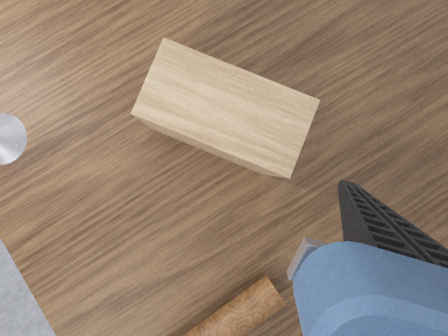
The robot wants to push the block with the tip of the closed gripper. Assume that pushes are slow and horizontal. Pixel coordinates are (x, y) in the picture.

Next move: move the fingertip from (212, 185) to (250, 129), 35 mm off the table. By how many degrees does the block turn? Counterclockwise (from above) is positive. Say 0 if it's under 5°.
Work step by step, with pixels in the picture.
In the picture, it goes mostly up.
The center of mass is at (220, 117).
The push's line passes right of the center of mass.
Pushing up, right of the center of mass, turns it counterclockwise.
Answer: 26
